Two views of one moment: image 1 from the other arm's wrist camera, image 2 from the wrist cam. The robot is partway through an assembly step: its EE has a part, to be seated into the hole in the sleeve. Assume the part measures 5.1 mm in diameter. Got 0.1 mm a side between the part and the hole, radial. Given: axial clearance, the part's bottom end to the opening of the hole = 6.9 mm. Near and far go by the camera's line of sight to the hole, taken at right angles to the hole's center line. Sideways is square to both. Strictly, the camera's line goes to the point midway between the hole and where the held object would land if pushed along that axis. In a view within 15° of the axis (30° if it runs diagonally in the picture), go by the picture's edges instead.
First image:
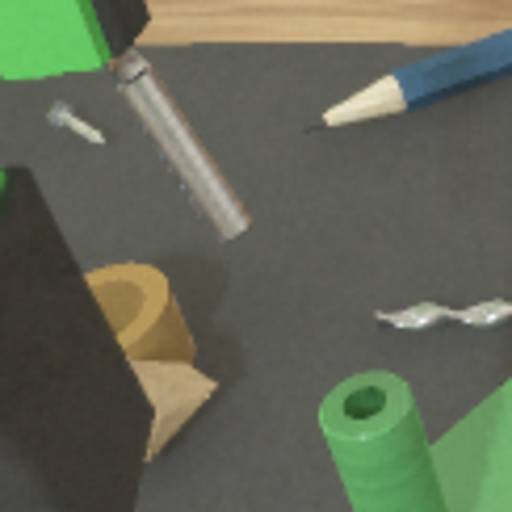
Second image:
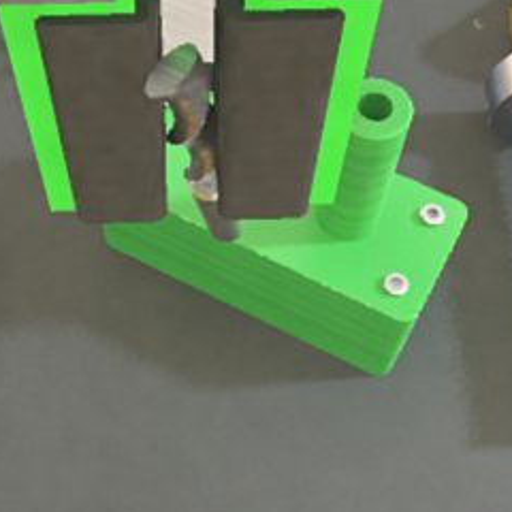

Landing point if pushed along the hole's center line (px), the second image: (225, 250)
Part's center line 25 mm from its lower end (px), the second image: (209, 176)
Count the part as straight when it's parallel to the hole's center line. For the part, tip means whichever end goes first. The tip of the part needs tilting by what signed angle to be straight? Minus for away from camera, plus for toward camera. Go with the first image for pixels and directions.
-16°
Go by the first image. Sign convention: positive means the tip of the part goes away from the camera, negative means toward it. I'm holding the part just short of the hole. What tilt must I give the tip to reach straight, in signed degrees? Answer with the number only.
16
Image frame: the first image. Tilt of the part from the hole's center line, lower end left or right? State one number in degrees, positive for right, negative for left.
13
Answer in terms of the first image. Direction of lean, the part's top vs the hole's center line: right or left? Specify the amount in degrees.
Left, 13°
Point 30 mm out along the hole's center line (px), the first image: (295, 195)
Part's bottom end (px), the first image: (236, 233)
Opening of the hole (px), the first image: (364, 403)
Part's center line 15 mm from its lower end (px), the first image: (174, 140)
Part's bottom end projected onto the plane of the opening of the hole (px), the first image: (251, 273)
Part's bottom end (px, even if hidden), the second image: (227, 224)
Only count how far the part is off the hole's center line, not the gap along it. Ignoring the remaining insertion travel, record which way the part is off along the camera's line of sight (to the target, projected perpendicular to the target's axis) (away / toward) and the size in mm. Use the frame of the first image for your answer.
Away, 32.1 mm
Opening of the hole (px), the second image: (375, 106)
